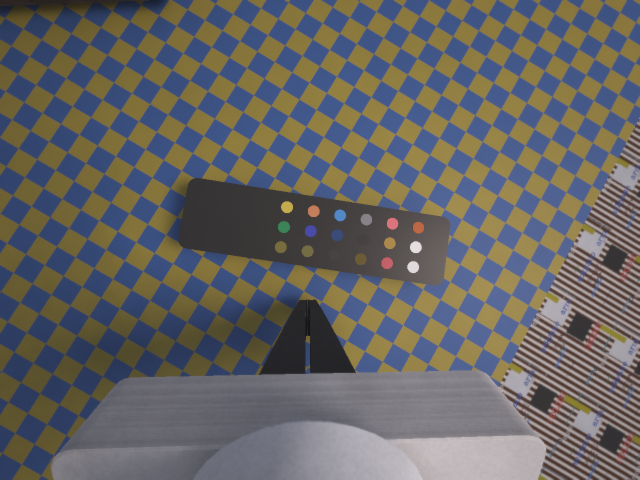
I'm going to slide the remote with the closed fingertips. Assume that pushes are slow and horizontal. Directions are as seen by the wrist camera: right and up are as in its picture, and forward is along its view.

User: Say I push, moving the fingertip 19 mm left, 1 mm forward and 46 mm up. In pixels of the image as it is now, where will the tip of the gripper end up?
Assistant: (277, 232)

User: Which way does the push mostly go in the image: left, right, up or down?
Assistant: up

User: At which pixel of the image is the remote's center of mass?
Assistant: (316, 233)

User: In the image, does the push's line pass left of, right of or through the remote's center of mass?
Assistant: Left of it

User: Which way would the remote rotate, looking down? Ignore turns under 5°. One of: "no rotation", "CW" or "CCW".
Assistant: CW
